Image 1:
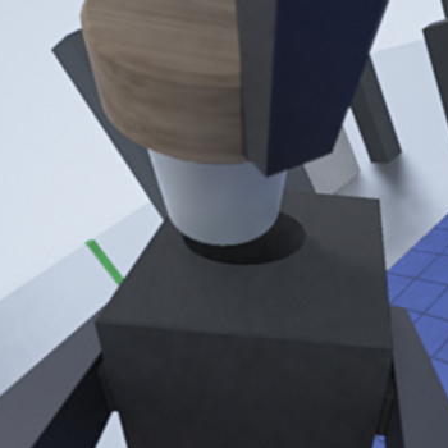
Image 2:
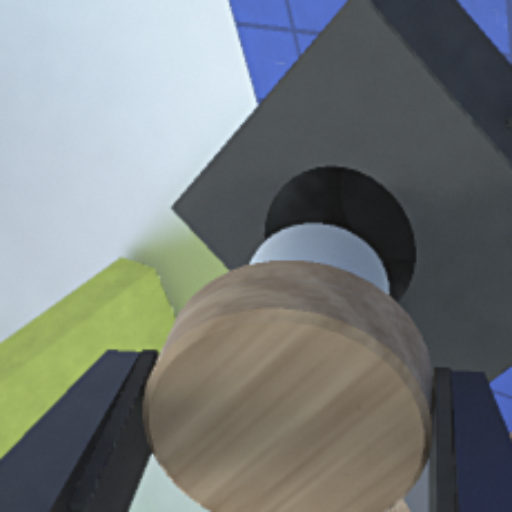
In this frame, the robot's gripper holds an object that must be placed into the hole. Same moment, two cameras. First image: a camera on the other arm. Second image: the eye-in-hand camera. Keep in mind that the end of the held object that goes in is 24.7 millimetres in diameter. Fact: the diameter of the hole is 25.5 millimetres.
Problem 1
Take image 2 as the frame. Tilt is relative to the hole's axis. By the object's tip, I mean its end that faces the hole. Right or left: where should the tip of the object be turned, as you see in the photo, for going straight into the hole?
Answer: right
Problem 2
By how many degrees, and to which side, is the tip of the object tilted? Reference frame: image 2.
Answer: 15° to the left
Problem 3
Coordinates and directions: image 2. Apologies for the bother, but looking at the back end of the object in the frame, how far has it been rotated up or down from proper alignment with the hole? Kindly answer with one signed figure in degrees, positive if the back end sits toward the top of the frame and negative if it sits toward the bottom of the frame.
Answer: -10°
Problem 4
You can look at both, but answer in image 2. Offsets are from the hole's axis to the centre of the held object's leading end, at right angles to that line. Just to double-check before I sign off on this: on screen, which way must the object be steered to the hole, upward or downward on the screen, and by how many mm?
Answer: Upward, 4.3 mm
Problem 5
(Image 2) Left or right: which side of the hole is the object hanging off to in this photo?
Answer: left
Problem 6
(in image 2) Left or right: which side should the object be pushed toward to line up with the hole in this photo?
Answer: right
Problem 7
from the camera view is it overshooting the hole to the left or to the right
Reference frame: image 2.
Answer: to the left
